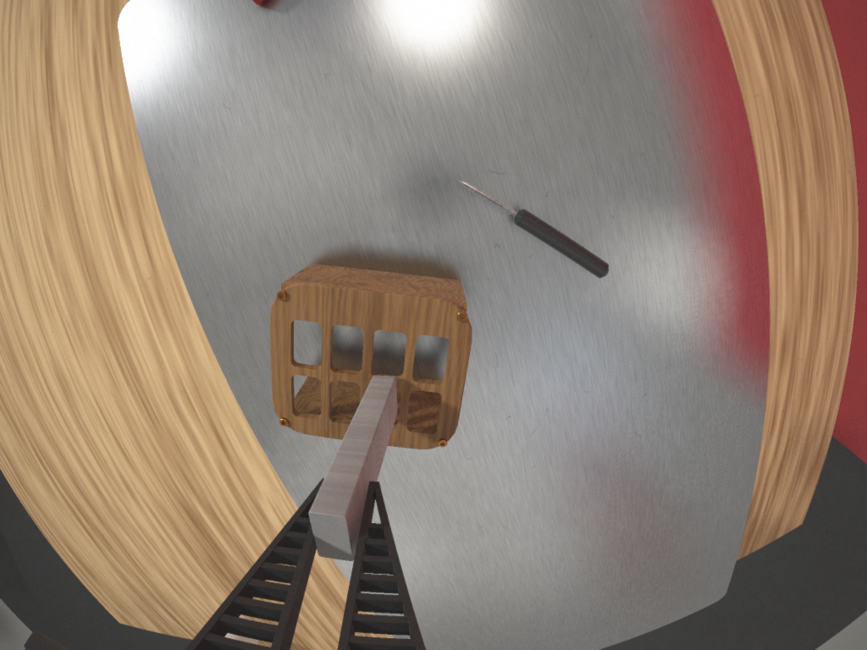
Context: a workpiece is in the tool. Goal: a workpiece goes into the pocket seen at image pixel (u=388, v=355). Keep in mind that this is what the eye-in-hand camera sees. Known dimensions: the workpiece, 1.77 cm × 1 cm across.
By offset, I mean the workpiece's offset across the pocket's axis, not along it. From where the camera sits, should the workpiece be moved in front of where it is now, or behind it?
in front

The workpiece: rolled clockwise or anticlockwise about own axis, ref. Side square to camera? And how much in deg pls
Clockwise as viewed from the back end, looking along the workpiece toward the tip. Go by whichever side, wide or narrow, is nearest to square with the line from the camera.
anticlockwise, 20°

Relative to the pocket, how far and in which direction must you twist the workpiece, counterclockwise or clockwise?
Twist it 6° clockwise.

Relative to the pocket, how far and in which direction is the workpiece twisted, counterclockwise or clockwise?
It's twisted 6° counterclockwise.

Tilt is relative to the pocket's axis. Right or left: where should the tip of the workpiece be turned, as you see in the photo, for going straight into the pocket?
left

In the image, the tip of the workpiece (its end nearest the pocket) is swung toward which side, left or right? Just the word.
right

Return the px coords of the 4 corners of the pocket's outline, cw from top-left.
x=373, y=329, x=407, y=333, x=402, y=380, x=370, y=376

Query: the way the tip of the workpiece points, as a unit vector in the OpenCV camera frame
[0.06, -0.27, 0.96]

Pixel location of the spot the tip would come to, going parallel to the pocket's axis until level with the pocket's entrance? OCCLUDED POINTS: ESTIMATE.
x=385, y=392

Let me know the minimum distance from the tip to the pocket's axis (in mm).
17.0 mm
